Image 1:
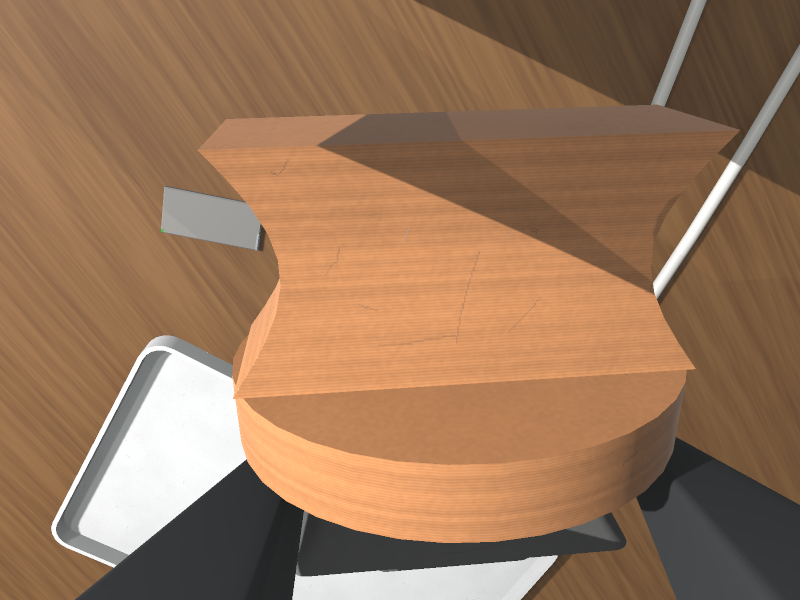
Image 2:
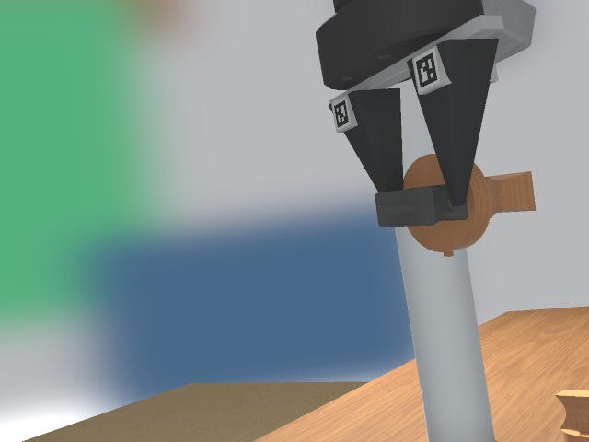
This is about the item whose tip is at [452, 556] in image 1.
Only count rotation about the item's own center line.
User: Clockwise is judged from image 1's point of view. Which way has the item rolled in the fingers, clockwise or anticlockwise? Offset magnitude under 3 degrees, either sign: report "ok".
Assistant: Anticlockwise
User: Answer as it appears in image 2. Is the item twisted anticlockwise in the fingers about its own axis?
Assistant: No
